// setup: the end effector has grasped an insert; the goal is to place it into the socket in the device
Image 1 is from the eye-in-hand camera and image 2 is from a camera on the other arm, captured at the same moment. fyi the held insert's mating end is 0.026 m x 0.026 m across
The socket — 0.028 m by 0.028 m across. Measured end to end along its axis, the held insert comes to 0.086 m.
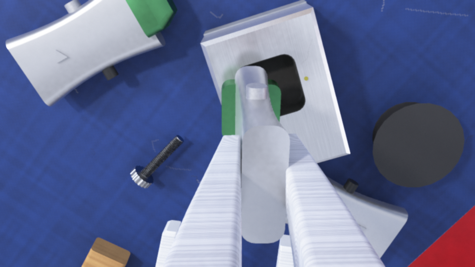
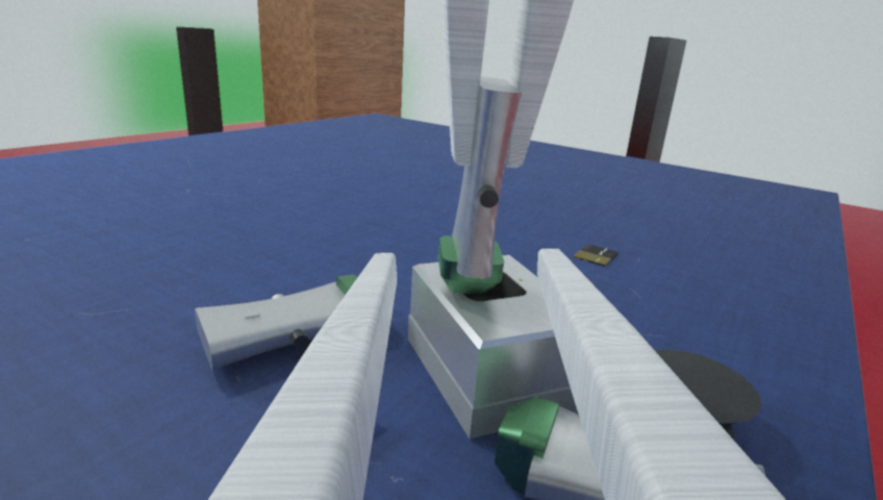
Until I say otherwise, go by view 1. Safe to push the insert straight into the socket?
No. Swing the insert's rear end 2° to the left and 3° nearer to the camera, pivoting on its tip. Turn it 18° anticlockwise, as seen from its rear end. Move the insert 11.2 mm to the right and 3.7 mm nearer to the camera. Then guide it straight in.
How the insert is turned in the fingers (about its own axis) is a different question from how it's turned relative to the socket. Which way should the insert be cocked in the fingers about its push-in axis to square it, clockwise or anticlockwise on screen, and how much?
anticlockwise, 2°
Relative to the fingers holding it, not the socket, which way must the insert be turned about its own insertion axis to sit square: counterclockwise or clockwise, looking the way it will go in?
Counterclockwise
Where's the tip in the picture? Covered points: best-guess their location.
(248, 101)
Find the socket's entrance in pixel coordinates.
(270, 89)
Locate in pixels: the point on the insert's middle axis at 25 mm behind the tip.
(252, 119)
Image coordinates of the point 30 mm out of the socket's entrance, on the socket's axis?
(275, 106)
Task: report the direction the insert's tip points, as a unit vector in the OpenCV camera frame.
[-0.03, -0.38, 0.93]
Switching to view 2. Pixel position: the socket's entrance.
(487, 284)
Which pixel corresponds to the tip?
(466, 284)
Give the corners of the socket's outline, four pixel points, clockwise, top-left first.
(447, 274), (500, 268), (530, 294), (472, 302)
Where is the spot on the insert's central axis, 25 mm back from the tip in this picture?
(473, 232)
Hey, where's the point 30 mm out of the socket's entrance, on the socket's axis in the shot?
(494, 222)
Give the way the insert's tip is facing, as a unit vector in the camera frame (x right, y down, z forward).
[-0.11, 0.91, 0.41]
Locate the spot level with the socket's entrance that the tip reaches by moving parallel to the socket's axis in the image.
(465, 289)
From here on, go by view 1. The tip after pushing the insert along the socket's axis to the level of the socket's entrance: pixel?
(248, 99)
